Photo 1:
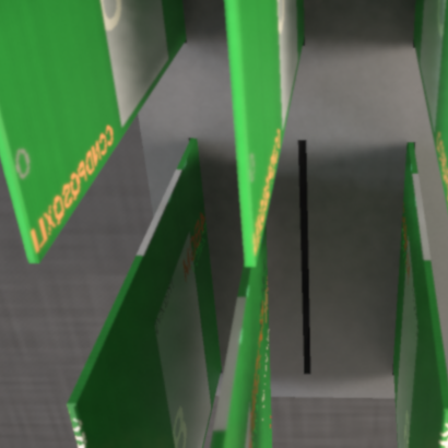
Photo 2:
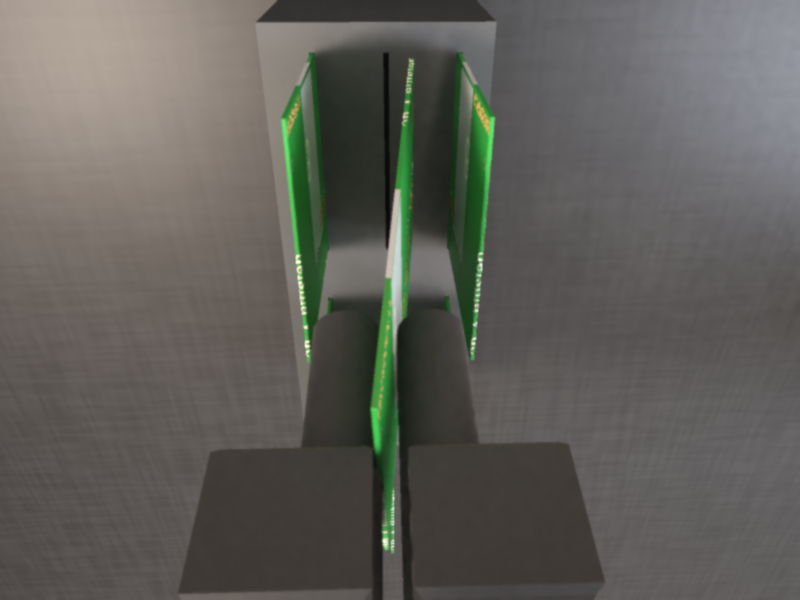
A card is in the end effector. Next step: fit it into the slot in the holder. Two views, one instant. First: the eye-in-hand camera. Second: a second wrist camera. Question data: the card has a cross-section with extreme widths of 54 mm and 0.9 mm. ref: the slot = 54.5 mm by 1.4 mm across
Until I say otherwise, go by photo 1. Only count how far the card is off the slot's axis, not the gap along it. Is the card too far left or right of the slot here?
left

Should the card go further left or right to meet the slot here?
right

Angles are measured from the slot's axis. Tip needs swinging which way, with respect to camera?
Toward the camera.

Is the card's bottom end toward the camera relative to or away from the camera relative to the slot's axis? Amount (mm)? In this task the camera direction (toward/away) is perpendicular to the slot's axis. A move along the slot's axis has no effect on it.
Away, 5 mm
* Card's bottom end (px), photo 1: [266, 326]
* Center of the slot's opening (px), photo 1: [305, 269]
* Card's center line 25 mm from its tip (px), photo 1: [259, 419]
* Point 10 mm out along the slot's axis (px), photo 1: [300, 308]
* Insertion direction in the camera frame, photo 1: [0.00, -0.46, 0.89]
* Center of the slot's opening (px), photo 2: [387, 160]
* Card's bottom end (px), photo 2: [411, 160]
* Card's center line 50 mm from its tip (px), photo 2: [397, 317]
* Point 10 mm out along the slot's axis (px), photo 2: [387, 174]
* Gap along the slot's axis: 10 mm
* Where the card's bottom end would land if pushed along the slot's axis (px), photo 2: [409, 146]
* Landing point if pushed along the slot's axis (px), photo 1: [273, 284]
